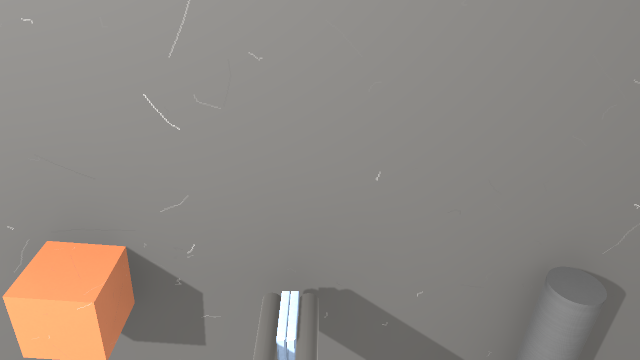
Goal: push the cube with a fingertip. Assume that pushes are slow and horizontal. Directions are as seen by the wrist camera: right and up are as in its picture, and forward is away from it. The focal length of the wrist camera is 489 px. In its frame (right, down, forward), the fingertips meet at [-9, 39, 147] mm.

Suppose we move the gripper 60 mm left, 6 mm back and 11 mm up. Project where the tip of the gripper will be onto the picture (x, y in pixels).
[83, 276]

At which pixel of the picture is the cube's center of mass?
[76, 300]

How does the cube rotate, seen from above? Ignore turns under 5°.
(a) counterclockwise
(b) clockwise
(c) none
a

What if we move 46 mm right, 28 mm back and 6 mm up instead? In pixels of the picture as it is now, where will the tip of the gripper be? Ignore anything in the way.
[474, 315]

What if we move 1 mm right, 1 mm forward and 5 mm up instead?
[296, 293]
